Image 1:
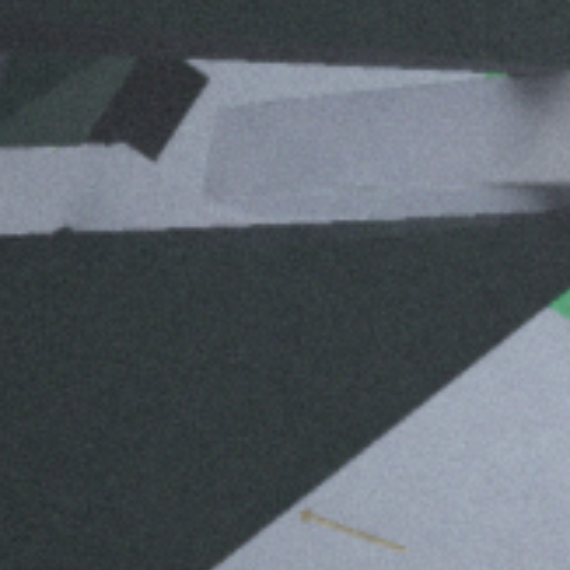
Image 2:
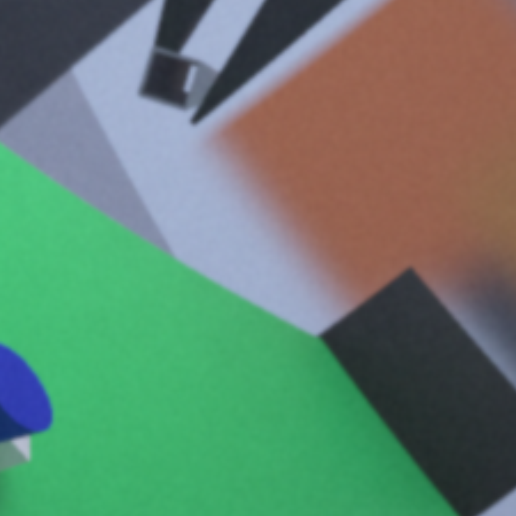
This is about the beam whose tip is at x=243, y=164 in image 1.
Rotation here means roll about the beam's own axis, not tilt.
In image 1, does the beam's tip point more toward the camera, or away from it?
away
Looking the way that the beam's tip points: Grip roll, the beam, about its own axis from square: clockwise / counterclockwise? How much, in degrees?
16.5 degrees clockwise
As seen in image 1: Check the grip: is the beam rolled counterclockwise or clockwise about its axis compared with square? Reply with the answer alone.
clockwise
